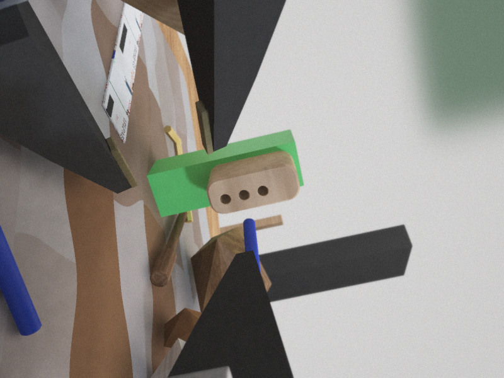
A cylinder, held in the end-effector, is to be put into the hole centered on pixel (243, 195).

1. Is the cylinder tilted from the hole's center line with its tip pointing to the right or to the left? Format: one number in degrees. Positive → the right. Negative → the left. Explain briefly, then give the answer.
Tip at (249, 222)
10 mm back along its center line: (250, 237)
If it were straight, that would be at (249, 234)
The difference has a component of 1.3 px to the right
At about 2.67 px/mm, that's 1.3 / 2.67 = 0.5 mm
Its tail end leans asin(0.5 / 10) = 3° that way, so its tip points to the left
Final answer: -3
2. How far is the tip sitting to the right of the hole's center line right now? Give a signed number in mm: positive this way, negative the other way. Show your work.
Tip at (249, 222), hole at (243, 195)
Gap along the axis ≈ 34.2 mm
Pushed straight in, it lands at (248, 190)
Its miss has a component of 4.8 px to the right
Scale that way ≈ 2.13 px/mm
Offset = 4.8 / 2.13 = 2.3 mm
Final answer: 2.3
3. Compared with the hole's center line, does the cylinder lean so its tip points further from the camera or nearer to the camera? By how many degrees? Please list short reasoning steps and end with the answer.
Tip at (249, 222)
10 mm back along its center line: (250, 237)
If it were straight, that would be at (249, 234)
The difference has a component of 2.5 px further from the camera
At about 2.37 px/mm, that's 2.5 / 2.37 = 1.1 mm
Its tail end leans asin(1.1 / 10) = 6° that way, so its tip points nearer to the camera
Final answer: 6° nearer
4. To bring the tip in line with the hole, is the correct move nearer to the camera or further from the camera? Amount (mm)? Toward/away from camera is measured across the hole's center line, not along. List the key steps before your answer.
Tip at (249, 222), hole at (243, 195)
Gap along the axis ≈ 34.2 mm
Pushed straight in, it lands at (248, 190)
Its miss has a component of 4.9 px nearer to the camera
Scale that way ≈ 1.97 px/mm
Offset = 4.9 / 1.97 = 2.5 mm
Final answer: 2.5 mm further
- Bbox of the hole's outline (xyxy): [238, 190, 249, 200]
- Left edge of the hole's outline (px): (238, 195)
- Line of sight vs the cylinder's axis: 32°
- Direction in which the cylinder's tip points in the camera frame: [-0.06, -0.47, 0.88]
